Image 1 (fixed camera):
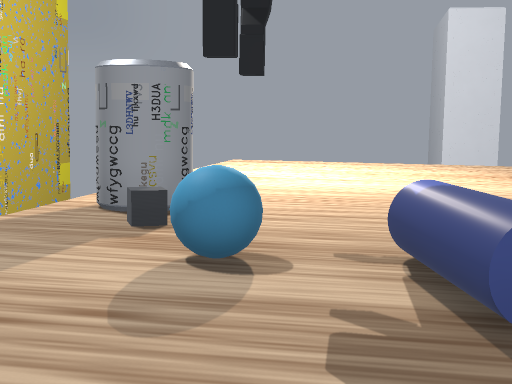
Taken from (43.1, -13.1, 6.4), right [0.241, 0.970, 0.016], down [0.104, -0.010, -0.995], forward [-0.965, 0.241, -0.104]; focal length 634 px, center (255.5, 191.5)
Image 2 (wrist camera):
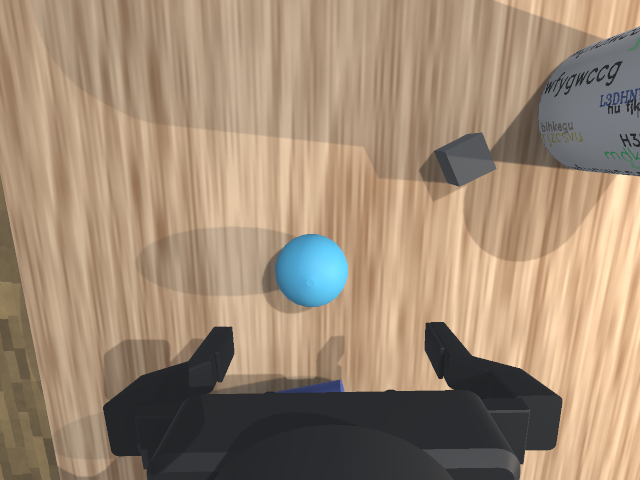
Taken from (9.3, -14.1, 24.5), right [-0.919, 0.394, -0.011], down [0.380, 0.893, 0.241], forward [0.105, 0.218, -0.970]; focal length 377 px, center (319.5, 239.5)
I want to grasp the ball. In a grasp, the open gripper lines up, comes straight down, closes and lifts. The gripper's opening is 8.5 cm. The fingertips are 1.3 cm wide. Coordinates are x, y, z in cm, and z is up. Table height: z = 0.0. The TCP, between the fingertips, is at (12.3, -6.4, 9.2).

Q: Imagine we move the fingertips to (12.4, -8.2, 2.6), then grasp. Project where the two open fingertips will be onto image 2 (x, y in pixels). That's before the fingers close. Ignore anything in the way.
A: (245, 260) and (385, 257)

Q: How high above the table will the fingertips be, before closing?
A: 2.6 cm

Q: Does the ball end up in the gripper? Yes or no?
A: Yes

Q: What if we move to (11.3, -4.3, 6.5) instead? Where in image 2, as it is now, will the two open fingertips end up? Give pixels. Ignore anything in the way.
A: (281, 340) and (443, 337)

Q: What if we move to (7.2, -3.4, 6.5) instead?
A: (360, 327) and (525, 323)

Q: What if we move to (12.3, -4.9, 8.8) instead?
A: (250, 361) and (433, 358)

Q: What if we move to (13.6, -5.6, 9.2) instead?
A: (216, 364) and (403, 361)

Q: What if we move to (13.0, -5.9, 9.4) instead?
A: (223, 356) and (414, 352)

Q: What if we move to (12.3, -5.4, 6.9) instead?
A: (253, 332) and (419, 329)
